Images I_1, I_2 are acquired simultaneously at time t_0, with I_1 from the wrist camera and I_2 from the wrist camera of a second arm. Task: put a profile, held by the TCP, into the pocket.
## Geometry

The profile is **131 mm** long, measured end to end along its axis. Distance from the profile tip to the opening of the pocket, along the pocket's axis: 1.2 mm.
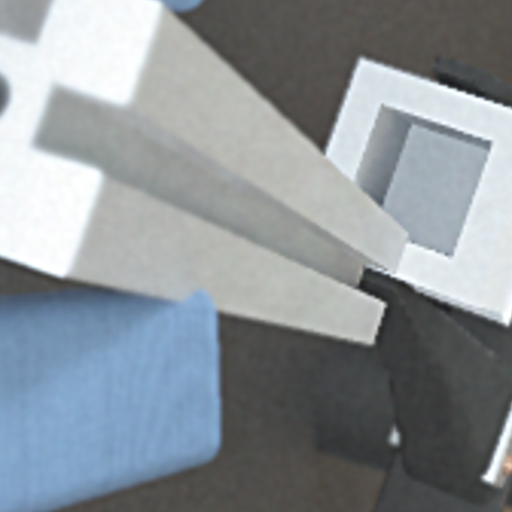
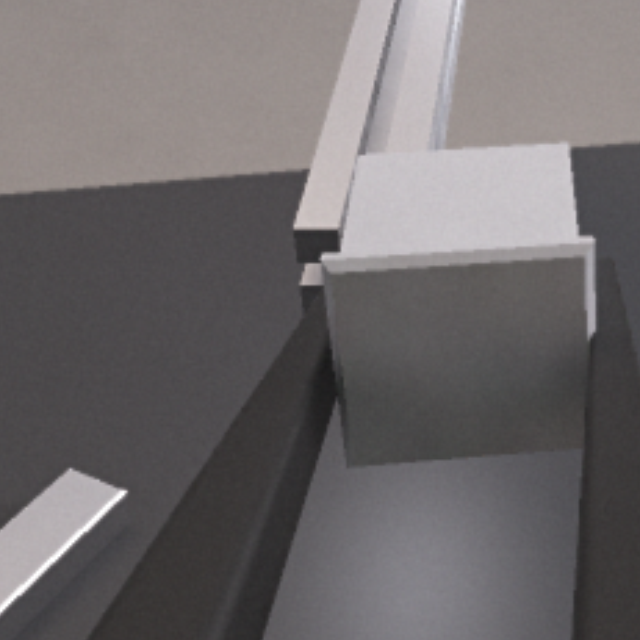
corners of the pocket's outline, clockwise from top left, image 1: (381, 103), (493, 141), (452, 258), (340, 217)
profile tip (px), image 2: (358, 273)
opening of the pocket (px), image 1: (416, 179)
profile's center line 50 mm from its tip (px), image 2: (403, 63)
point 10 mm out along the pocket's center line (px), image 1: (400, 171)

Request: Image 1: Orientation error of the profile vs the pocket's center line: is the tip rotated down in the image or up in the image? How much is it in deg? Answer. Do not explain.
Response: down, 1°
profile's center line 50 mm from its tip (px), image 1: (265, 235)
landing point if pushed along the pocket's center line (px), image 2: (357, 279)

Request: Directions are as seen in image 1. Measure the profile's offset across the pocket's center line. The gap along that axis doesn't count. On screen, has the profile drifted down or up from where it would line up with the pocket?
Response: Down

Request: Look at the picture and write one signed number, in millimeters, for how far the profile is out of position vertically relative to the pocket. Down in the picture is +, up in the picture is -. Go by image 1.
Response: +12 mm

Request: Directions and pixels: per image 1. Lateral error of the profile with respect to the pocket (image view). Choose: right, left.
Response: Left

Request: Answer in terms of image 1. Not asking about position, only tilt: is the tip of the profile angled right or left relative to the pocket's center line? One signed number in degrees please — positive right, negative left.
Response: -6
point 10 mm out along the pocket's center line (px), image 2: (471, 191)
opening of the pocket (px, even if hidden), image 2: (470, 235)
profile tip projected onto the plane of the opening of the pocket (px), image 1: (338, 271)
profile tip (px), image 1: (336, 270)

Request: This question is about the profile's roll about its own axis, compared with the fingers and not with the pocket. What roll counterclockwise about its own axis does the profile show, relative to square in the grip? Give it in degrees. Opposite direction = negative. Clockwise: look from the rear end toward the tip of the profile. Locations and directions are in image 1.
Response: -20
